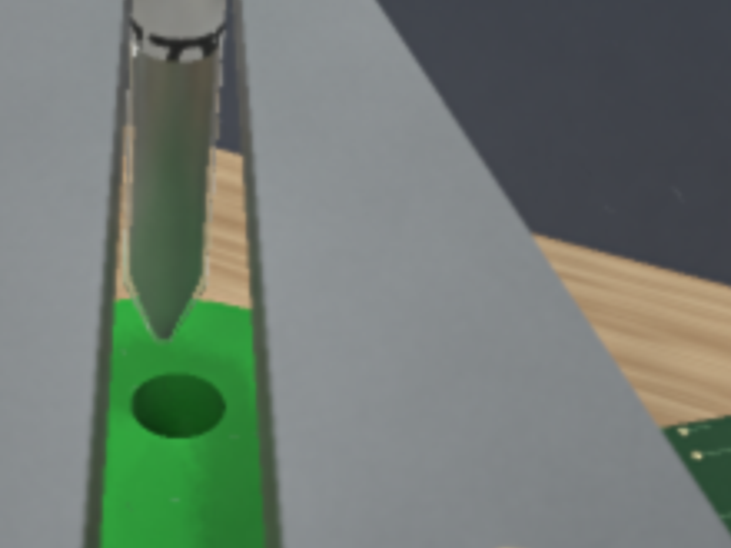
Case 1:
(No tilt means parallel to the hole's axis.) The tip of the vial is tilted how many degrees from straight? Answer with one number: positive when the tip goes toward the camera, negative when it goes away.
-7°
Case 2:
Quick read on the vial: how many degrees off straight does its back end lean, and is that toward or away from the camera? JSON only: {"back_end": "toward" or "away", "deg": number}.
{"back_end": "toward", "deg": 7}
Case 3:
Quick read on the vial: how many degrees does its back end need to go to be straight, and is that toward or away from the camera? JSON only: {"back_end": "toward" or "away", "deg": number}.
{"back_end": "away", "deg": 7}
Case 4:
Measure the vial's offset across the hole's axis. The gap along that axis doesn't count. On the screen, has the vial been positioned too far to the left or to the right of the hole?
It has been positioned too far to the left.
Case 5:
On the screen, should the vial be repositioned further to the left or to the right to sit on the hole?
It should be repositioned further to the right.
